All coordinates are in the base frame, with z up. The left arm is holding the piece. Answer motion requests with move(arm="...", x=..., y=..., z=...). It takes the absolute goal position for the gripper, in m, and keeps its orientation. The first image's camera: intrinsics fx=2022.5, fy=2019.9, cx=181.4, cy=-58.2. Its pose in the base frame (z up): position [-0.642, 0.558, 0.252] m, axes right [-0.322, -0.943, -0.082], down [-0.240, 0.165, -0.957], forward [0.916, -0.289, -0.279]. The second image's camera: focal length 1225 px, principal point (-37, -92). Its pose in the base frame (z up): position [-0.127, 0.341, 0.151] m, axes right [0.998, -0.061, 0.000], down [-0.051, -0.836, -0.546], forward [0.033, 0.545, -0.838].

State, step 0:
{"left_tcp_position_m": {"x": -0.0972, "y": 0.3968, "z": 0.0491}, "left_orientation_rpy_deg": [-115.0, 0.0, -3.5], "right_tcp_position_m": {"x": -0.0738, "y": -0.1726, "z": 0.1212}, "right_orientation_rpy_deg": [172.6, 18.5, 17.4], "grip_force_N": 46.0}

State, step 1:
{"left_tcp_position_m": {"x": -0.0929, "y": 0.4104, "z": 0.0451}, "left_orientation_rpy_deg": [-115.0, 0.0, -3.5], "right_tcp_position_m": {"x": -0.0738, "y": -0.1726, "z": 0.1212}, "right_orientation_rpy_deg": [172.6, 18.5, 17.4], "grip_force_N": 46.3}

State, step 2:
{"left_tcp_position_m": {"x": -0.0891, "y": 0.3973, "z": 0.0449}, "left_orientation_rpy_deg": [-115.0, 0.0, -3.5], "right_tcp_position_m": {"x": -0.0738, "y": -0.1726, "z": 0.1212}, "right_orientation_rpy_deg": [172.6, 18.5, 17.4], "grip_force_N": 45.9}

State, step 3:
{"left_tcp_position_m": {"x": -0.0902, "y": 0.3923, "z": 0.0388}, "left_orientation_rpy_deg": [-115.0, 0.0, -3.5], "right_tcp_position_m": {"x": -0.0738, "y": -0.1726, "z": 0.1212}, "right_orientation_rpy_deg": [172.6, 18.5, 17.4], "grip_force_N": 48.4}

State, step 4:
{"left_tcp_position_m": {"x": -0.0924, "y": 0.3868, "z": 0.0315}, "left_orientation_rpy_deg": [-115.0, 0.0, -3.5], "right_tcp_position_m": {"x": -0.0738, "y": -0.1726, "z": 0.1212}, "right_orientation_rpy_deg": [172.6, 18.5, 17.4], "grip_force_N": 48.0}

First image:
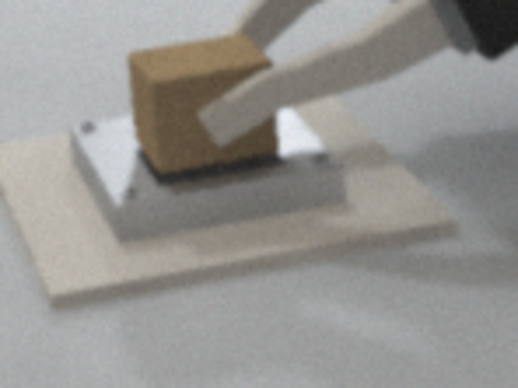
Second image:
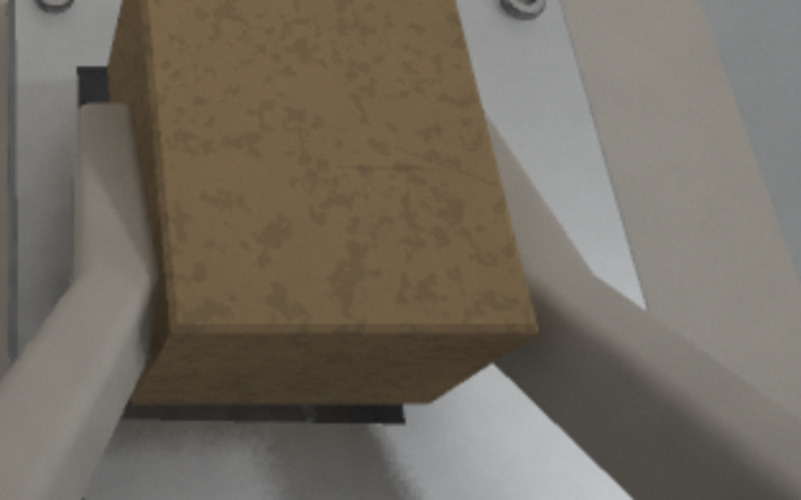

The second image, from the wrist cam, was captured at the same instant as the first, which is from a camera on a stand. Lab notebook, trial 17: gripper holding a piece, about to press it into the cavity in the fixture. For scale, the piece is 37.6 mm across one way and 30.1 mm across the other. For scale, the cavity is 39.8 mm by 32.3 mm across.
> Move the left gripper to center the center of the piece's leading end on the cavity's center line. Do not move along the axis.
move(arm="left", x=-0.0949, y=0.3869, z=0.0315)

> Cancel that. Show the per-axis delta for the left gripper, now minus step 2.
{"x": -0.0033, "y": -0.0105, "z": -0.0134}
